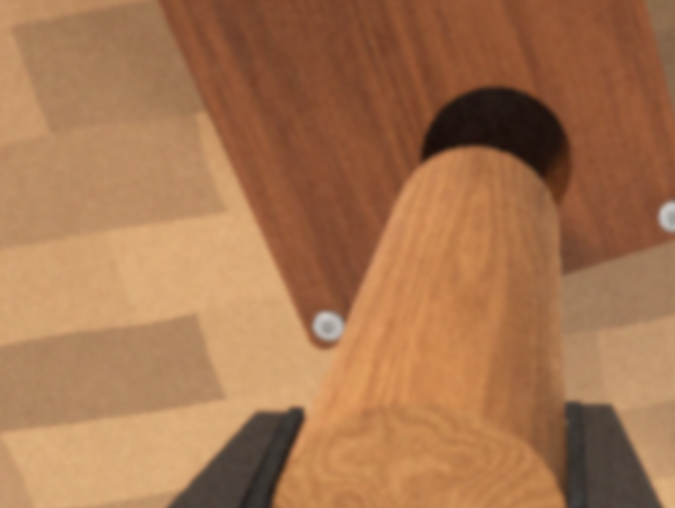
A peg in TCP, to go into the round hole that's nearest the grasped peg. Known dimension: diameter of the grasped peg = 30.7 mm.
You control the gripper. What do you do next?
Tilt the peg's back end 4 deg to the right and 2 deg further from the camera, pivoting on its leading end. Move the peg 5.0 mm to the right and 5.1 mm nearer to the camera. Then slide it straight in.
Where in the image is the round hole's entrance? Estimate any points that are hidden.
(496, 163)
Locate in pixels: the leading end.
(476, 230)
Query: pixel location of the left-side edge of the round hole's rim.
(420, 169)
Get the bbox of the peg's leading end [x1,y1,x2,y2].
[393, 147, 558, 308]
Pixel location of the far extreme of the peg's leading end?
(483, 308)
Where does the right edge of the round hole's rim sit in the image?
(572, 158)
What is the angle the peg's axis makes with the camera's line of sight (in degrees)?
16 deg
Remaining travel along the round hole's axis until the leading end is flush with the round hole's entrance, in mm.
Hard to tell from nearly end-on: roughly 3 to 30 mm. A look from the side would settle it.
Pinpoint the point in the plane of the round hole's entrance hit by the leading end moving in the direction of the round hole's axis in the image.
(474, 190)
